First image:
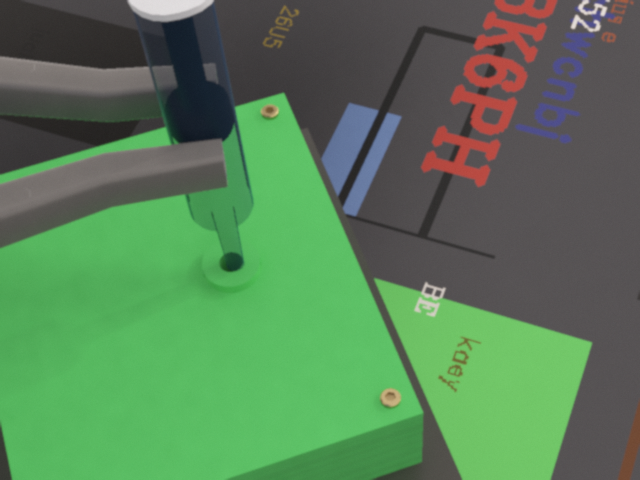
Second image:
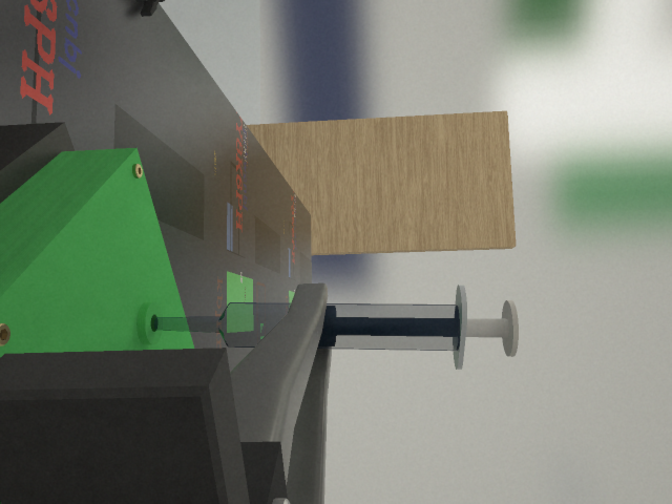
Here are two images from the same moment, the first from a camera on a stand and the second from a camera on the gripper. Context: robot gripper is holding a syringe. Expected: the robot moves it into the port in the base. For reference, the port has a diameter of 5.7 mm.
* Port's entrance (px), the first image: (231, 262)
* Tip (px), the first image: (235, 263)
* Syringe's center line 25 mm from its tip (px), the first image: (220, 202)
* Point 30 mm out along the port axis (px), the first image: (214, 183)
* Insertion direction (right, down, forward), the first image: [0.06, 0.58, 0.82]
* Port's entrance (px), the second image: (154, 323)
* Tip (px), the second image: (156, 323)
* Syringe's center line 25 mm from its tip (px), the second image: (232, 324)
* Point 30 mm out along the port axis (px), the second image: (246, 321)
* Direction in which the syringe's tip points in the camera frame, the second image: [-1.00, 0.00, 0.09]
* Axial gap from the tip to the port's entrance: 0.2 mm
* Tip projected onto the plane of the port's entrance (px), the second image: (156, 323)
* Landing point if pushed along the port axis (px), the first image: (235, 264)
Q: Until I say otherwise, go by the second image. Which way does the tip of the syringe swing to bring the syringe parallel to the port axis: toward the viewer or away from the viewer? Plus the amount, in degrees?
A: 0.1° toward
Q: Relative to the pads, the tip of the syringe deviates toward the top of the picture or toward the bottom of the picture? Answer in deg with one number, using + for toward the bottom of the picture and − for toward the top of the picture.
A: -1.7
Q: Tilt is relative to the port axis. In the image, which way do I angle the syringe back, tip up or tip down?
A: Tip down
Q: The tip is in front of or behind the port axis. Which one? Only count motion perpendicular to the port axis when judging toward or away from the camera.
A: Behind
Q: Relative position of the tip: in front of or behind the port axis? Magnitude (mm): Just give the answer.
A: 1.3 mm behind
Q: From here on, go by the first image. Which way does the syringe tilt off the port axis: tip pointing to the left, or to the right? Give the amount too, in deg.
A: 1.2° right
